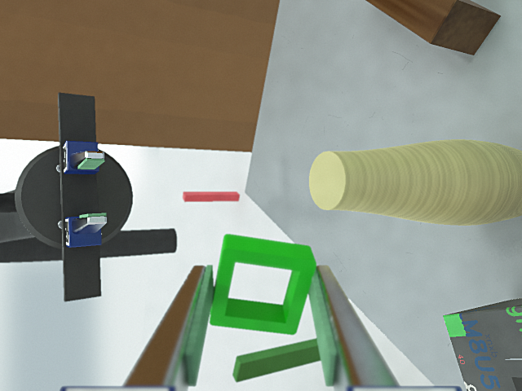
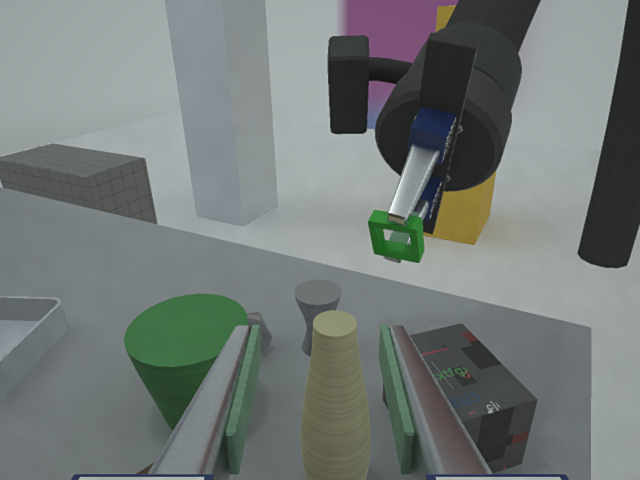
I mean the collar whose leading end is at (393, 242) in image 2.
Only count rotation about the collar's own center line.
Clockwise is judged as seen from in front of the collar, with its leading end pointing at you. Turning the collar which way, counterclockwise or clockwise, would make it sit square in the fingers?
clockwise
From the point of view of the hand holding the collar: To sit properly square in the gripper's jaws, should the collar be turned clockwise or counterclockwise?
counterclockwise
